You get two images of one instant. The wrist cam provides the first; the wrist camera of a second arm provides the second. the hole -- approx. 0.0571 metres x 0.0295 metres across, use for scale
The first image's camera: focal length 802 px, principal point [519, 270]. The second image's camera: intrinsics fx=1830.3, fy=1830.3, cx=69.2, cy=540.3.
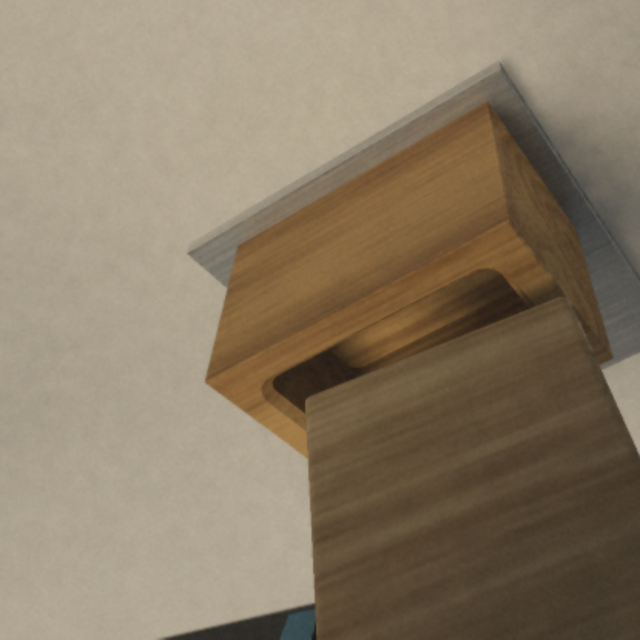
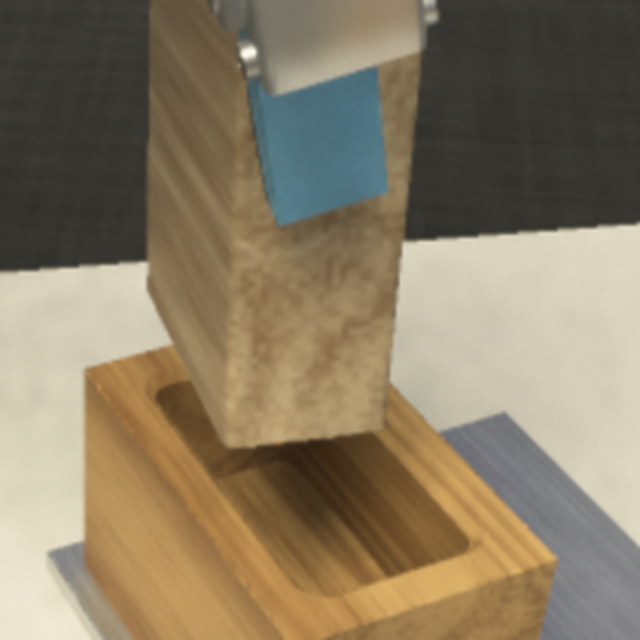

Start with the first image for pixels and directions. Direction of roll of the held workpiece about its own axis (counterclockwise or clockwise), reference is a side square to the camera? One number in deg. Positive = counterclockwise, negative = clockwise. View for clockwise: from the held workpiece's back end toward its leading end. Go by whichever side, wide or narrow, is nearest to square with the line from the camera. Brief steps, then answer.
Across its leading end, its midline runs from [333, 435] to [580, 337]
Square to the camera, that would run from [325, 421] to [584, 352]
So it's rolled about 10° counterclockwise
So: +10
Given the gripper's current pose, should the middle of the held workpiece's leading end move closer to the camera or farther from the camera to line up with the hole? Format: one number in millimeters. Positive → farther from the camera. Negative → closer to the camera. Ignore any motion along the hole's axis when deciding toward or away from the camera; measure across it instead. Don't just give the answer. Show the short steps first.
The first image: leading end at [457, 386], hole at [415, 371]
The second image: leading end at [258, 356], hole at [306, 456]
Let g be the gap along the axis, d the offset away from the first image's camera, and s the offset to the right in the first image
s ≈ 8.4 mm
In the first image it looks 3.3 mm out along the axis: 0.73 g + 0.68 d - 0.02 s = 3.3
In the second image it looks -9.4 mm across the axis (right is positive): 1.0 d - 0.03 s = -9.4
Solving: g = 13.3 mm, d = -9.1 mm
So: +9.1
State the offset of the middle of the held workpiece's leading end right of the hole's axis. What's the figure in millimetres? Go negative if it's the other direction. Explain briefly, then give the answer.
Leading end at [457, 386], hole at [415, 371]
Gap along the axis ≈ 13.2 mm
Pushed straight in, it lands at [453, 338]
Its miss has a component of 39.9 px right
Scale that way ≈ 4.76 px/mm
Offset = 39.9 / 4.76 = 8.4 mm
So: +8.4
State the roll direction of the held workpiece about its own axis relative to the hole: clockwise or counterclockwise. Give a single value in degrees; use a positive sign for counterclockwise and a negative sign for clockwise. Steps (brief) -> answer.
Across its leading end, its midline runs from [333, 435] to [580, 337]
Matched to the hole, that would run from [349, 450] to [570, 318]
So it's rolled about 13° clockwise
So: -13
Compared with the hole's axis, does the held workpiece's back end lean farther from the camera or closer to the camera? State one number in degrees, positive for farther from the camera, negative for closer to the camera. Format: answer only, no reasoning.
-1
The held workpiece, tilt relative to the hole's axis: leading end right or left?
Left
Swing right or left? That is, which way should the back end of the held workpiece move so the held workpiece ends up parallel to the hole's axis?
Left
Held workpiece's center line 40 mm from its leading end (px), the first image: [502, 567]
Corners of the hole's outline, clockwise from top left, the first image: [263, 389], [493, 269], [563, 354], [349, 456]
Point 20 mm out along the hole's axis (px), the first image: [416, 446]
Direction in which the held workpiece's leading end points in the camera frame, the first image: [-0.24, -0.61, 0.75]
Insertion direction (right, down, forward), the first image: [-0.12, -0.64, 0.76]
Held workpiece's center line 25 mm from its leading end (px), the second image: [265, 214]
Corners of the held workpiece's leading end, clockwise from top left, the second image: [148, 290], [285, 276], [383, 430], [226, 449]
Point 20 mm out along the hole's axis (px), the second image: [316, 357]
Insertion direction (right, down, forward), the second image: [0.01, 0.74, 0.67]
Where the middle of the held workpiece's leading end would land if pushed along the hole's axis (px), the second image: [253, 420]
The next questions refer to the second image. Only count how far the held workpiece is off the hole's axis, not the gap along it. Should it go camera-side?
Yes.
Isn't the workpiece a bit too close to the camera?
No
